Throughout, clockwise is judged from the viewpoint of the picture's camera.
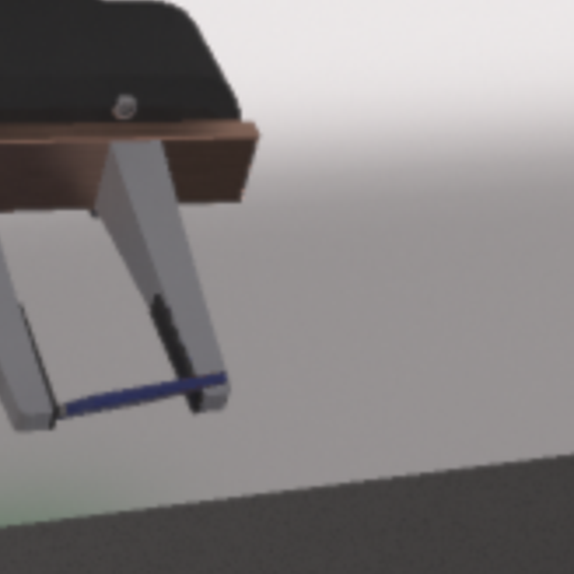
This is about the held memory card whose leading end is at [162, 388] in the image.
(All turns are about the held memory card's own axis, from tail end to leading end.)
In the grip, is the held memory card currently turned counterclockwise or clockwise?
counterclockwise
